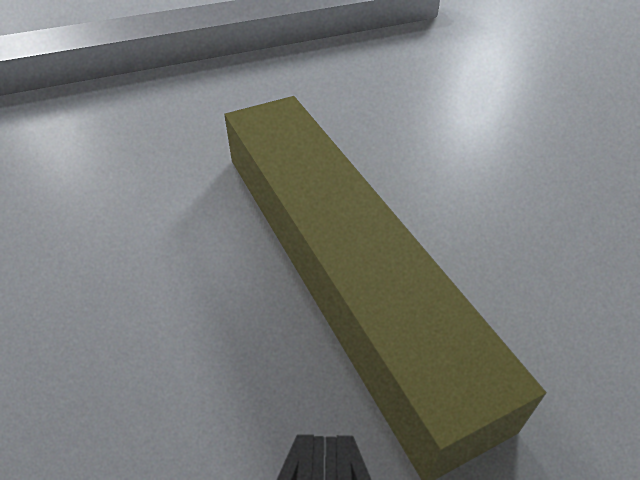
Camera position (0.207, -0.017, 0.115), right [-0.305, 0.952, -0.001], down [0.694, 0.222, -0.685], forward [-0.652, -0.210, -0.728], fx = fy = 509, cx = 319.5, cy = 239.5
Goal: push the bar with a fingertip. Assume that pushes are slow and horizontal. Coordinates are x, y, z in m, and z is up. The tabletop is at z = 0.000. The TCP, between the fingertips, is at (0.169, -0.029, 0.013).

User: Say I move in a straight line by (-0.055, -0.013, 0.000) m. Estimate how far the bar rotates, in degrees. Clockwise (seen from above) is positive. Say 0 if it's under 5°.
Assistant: -13
